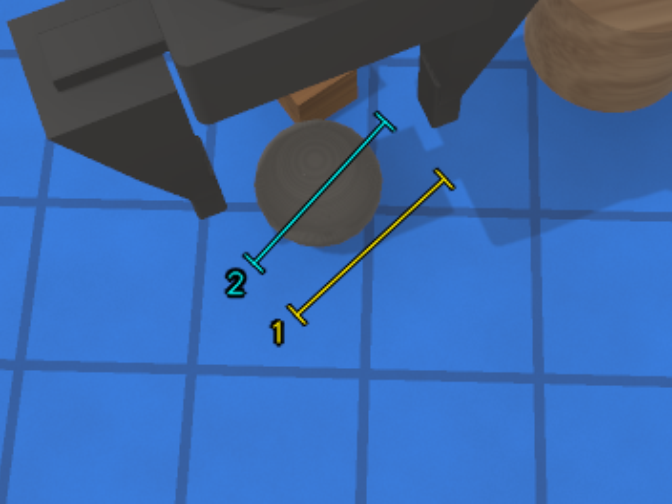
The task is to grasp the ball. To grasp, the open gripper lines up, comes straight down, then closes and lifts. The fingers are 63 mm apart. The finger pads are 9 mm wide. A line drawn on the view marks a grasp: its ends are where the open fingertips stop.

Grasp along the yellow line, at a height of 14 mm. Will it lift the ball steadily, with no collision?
No
